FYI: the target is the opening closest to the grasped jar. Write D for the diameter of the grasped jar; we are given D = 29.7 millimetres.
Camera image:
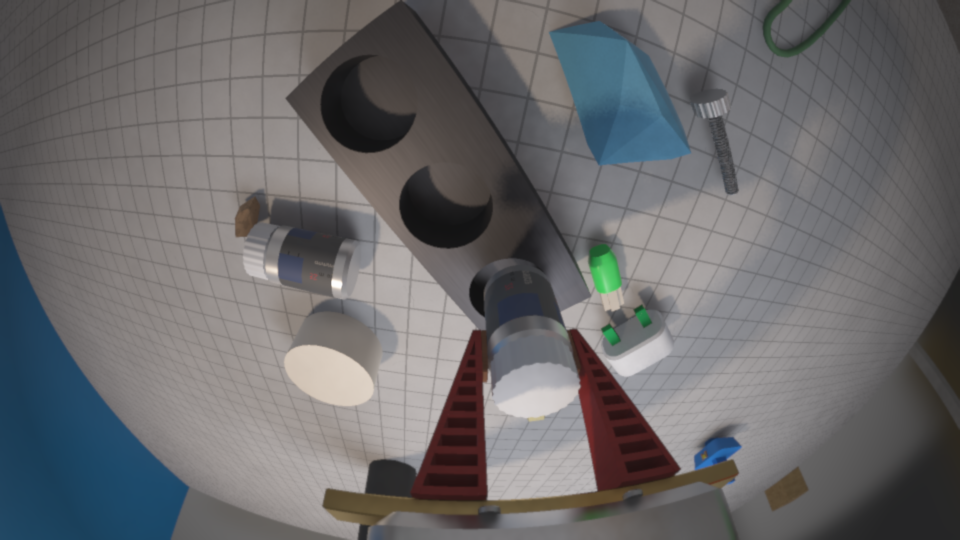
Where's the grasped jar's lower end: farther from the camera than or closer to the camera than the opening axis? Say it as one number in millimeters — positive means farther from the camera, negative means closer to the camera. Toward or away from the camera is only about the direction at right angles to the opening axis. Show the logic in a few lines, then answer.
Leading end at (517, 291), opening at (509, 293)
Gap along the axis ≈ 0.7 mm
Pushed straight in, it lands at (517, 290)
Its miss has a component of 1.2 px closer to the camera
Scale that way ≈ 1.79 px/mm
Offset = 1.2 / 1.79 = 0.7 mm
Answer: -0.7
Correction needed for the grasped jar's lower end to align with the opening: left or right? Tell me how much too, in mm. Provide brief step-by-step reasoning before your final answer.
Leading end at (517, 291), opening at (509, 293)
Gap along the axis ≈ 0.7 mm
Pushed straight in, it lands at (517, 290)
Its miss has a component of 8.3 px right
Scale that way ≈ 2.27 px/mm
Offset = 8.3 / 2.27 = 3.7 mm
Answer: 3.7 mm left
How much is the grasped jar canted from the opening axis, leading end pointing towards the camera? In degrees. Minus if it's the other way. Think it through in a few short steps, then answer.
If it were straight, the grasped jar would be seen about 38° from end-on
It's seen about 36° from end-on
Its tail end leans 38 - 36 = 2° closer to the camera, so its leading end points farther from the camera
Answer: -2
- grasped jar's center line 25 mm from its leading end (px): (524, 329)
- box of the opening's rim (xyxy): [468, 258, 549, 323]
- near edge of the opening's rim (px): (504, 259)
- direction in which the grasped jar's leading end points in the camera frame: [-0.02, -0.52, 0.85]
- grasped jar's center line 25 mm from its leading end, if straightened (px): (523, 331)
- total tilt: 3°
